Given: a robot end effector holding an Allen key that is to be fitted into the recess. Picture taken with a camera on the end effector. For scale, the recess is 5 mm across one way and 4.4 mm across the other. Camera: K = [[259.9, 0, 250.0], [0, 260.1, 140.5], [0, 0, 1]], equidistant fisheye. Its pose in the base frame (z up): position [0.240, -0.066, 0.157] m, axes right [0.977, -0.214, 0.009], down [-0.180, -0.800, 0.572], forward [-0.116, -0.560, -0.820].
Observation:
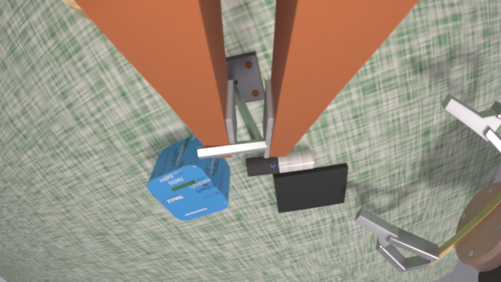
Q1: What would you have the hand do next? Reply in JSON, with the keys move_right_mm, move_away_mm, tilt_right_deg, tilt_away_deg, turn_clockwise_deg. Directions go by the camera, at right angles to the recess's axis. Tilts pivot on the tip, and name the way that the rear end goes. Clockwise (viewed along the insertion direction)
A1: {"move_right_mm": 0.5, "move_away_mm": 1.0, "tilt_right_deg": -11, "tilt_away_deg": 4, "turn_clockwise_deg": -12}
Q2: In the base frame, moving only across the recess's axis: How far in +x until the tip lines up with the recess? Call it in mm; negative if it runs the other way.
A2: 0
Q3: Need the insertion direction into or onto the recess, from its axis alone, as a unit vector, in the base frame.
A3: [0.00, 0.00, -1.00]
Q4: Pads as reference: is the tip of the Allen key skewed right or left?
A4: left
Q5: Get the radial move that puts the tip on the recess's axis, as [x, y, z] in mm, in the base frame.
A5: [0.1, -1.1, 0.0]
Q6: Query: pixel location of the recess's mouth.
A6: [234, 82]
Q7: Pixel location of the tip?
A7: [233, 85]
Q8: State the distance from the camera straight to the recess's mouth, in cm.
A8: 16.1 cm
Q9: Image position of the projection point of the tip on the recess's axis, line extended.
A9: [233, 87]
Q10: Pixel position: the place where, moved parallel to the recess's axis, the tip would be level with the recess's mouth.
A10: [233, 80]
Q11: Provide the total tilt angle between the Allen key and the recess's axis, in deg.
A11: 12°
